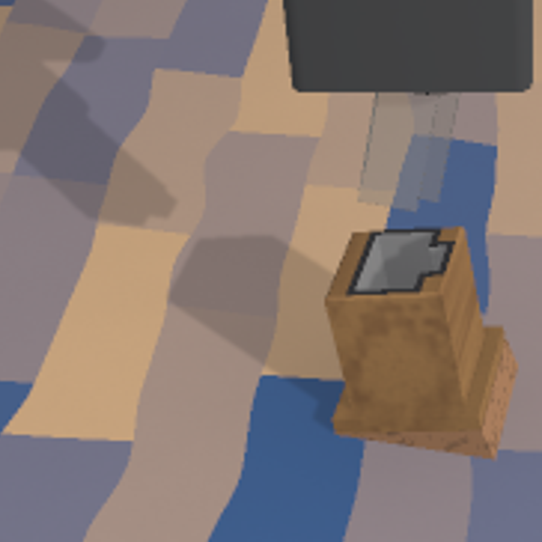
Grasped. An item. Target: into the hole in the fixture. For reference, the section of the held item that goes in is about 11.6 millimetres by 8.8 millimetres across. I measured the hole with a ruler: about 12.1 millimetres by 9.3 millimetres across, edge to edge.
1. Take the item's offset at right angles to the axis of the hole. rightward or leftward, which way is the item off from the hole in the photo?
rightward

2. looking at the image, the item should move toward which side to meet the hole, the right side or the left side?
the left side

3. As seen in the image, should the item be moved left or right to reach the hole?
Left

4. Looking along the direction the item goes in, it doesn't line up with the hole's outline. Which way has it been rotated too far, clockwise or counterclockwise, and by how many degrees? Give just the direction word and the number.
counterclockwise 7

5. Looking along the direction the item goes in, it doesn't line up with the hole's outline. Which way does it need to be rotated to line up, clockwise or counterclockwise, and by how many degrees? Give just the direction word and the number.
clockwise 7

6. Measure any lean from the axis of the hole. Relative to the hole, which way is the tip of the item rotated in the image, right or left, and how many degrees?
Left, 20 degrees

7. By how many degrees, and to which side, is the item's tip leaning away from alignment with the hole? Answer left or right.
20 degrees, left

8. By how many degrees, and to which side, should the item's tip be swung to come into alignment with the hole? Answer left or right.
20 degrees, right
